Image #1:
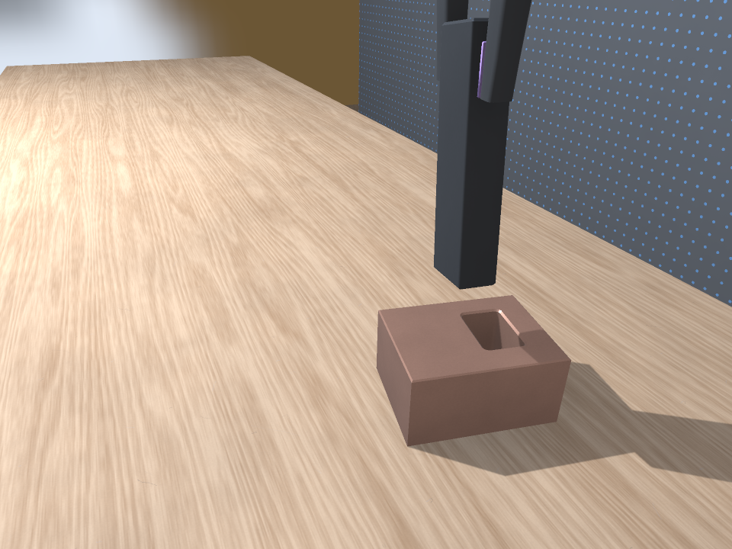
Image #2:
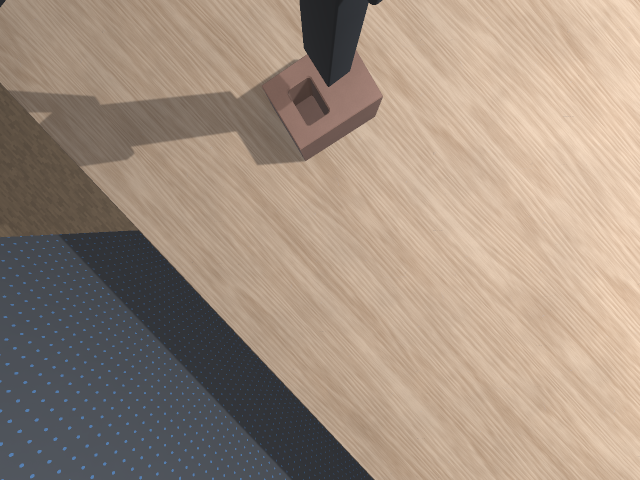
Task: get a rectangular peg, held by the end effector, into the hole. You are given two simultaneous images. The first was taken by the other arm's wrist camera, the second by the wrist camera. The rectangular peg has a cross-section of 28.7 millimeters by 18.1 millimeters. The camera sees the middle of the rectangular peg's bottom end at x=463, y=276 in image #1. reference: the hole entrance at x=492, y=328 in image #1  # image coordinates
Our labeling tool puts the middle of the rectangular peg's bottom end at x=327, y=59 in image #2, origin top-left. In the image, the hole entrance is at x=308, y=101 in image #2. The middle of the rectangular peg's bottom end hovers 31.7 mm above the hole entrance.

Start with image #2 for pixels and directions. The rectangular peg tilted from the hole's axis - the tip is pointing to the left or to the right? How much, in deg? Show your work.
Tip at x=327, y=59
30 mm back along its center line: x=329, y=30
If it were straight, that would be at x=325, y=23
The difference has a component of 3.0 px to the right
At about 1.9 px/mm, that's 3.0 / 1.9 = 1.6 mm
Its rear end leans asin(1.6 / 30) = 3° that way, so its tip points to the left
Answer: Left, 3°
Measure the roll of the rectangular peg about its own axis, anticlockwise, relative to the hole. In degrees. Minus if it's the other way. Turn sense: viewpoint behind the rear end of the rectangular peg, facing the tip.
+3
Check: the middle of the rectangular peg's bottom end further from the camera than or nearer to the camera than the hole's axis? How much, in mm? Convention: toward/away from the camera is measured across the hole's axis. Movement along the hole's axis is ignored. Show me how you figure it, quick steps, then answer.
Image #2: tip at x=327, y=59, hole at x=308, y=101
Image #1: tip at x=463, y=276, hole at x=492, y=328
Let g be the gap along the axis, d the offset away from image #2's camera, and s the offset to the right in image #2
s ≈ 17.0 mm
In image #2 it looks 20.0 mm out along the axis: 0.43 g + 0.9 d - 0.08 s = 20.0
In image #1 it looks 21.2 mm out along the axis: 0.84 g - 0.54 d - 0.04 s = 21.2
Solving: g = 31.6 mm, d = 8.6 mm
Answer: Further, 8.6 mm
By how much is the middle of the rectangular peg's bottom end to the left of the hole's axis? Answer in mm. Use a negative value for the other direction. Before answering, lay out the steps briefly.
Tip at x=327, y=59, hole at x=308, y=101
Gap along the axis ≈ 31.7 mm
Pushed straight in, it lands at x=328, y=86
Its miss has a component of 21.7 px to the right
Scale that way ≈ 1.28 px/mm
Offset = 21.7 / 1.28 = 17.0 mm
Answer: -17.0
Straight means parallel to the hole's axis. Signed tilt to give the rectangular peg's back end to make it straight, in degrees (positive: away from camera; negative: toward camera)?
+7°
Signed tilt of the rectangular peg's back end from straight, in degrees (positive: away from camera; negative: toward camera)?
-7°
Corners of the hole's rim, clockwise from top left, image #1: x=460, y=313, x=498, y=309, x=526, y=344, x=485, y=349
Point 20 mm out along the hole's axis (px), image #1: x=497, y=293
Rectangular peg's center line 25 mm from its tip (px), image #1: x=466, y=224
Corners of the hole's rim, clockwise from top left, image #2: x=286, y=91, x=309, y=75, x=330, y=111, x=307, y=125
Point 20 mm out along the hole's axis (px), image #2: x=305, y=87
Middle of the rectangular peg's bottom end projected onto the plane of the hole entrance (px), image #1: x=456, y=333
